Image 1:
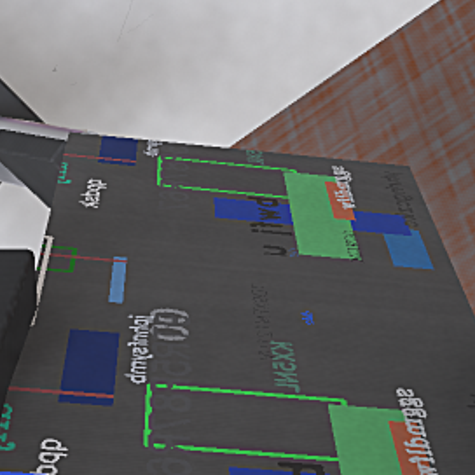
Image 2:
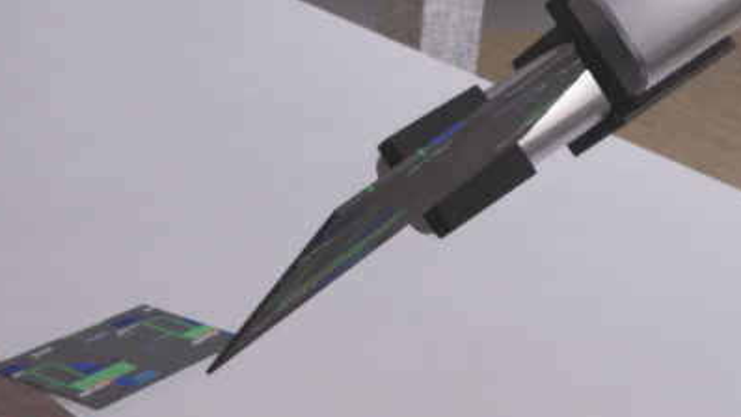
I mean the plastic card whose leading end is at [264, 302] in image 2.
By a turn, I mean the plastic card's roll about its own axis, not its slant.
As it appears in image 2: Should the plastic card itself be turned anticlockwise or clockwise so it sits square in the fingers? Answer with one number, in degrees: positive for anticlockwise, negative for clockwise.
-8
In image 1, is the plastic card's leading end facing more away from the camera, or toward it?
Away
